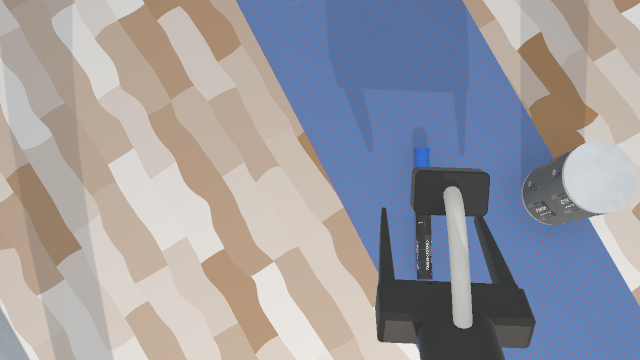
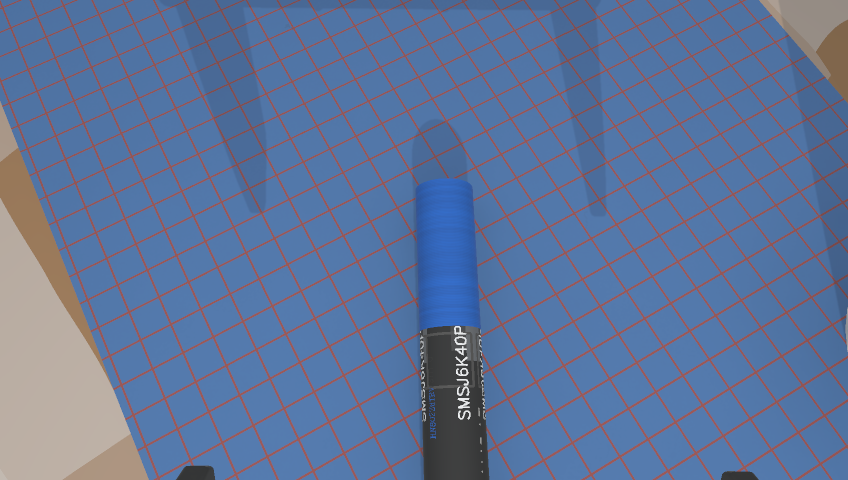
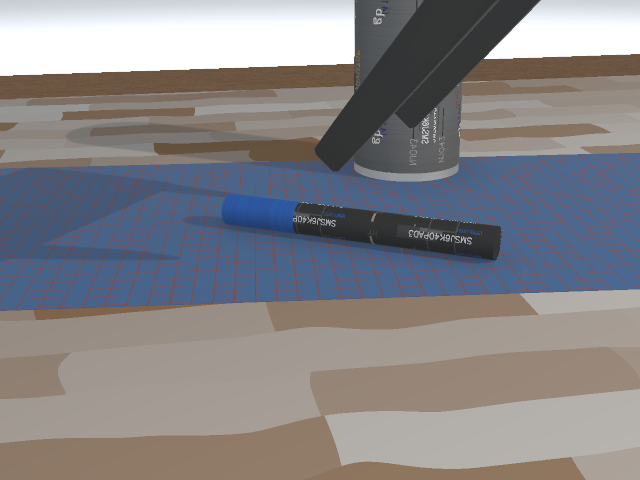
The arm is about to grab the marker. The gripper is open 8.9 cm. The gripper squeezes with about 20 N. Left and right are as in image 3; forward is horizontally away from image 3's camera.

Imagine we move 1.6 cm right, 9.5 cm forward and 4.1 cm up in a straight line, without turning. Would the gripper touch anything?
Yes
